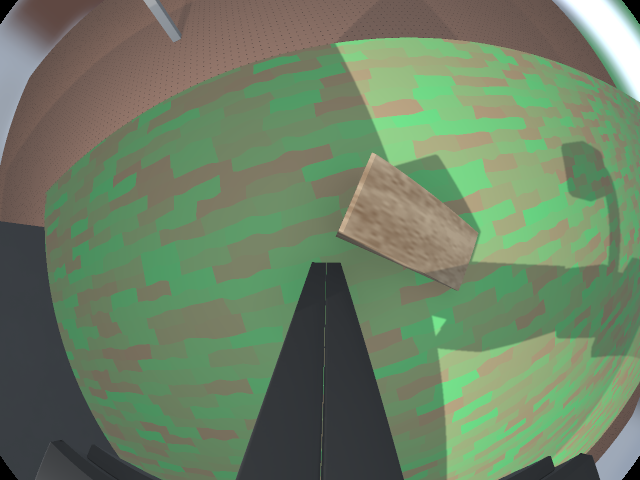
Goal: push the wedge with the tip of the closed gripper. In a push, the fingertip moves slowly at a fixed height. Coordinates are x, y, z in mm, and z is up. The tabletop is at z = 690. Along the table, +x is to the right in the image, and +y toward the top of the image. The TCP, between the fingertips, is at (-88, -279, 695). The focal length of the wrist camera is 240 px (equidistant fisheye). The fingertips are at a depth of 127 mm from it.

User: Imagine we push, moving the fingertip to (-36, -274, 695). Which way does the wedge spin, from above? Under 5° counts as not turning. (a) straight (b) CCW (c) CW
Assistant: b
